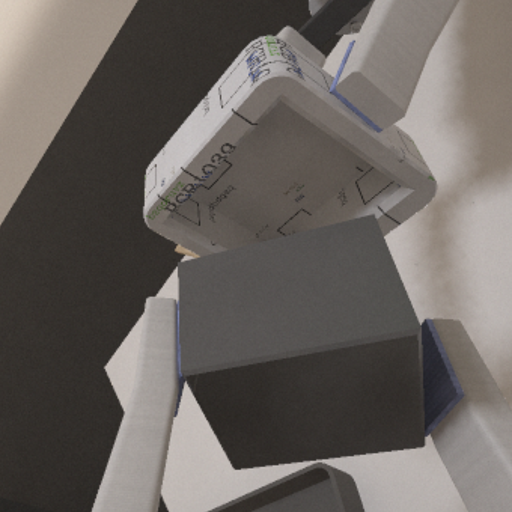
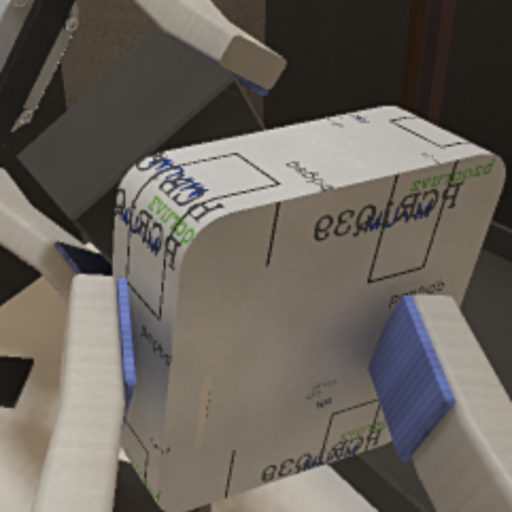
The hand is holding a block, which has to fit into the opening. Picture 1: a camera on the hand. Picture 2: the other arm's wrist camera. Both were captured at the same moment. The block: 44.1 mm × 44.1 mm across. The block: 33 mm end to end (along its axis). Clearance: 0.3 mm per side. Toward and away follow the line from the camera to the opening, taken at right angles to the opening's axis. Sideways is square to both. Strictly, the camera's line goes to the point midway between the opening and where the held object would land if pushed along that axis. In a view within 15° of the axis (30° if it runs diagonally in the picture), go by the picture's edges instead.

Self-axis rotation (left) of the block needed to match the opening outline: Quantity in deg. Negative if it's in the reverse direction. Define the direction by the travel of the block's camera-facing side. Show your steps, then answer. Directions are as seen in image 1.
Across its leading end, its midline runs from [205, 316] to [376, 280]
Matched to the opening, that would run from [231, 340] to [354, 248]
So it's rolled about 35° right
=> +35

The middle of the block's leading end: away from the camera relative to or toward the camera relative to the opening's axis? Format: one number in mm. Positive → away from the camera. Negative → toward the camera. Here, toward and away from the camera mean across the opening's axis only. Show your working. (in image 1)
Image 1: leading end at [287, 299], opening at [282, 207]
Image 2: leading end at [197, 212], opening at [249, 278]
Let g be the gap along the axis, d the offset away from image 1's camera, and s the offset to the right in image 1
s ≈ -3.9 mm
In image 1 it looks 22.9 mm out along the axis: 0.64 g + 0.77 d + 0.01 s = 22.9
In image 2 it looks 18.1 mm out along the axis: 0.77 g - 0.64 d + 0.07 s = 18.1
Solving: g = 28.8 mm, d = 5.9 mm
=> +5.9

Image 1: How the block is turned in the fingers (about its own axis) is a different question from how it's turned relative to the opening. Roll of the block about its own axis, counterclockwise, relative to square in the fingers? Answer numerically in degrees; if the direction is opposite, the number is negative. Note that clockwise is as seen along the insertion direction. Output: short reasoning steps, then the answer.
Across its leading end, its midline runs from [205, 316] to [376, 280]
Square in the fingers, that would run from [203, 292] to [371, 305]
So it's rolled about 25° counterclockwise
=> +25

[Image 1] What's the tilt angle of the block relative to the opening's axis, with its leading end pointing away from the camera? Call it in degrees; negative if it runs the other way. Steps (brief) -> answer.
Leading end at [287, 299]
30 mm back along its center line: [308, 400]
If it were straight, that would be at [308, 400]
The difference has a component of 0.0 px toward the camera
At about 2.5 px/mm, that's 0.0 / 2.5 = 0.0 mm
Its back end leans asin(0.0 / 30) = 0° that way
=> 0
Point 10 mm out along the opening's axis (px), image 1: [288, 230]
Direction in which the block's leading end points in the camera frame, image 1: [0.06, -0.72, 0.69]
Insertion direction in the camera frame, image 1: [0.06, -0.72, 0.69]
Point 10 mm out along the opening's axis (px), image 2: [220, 252]
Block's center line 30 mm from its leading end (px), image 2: [134, 156]
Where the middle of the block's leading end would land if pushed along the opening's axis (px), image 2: [277, 281]
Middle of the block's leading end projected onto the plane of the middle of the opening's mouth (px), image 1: [272, 226]
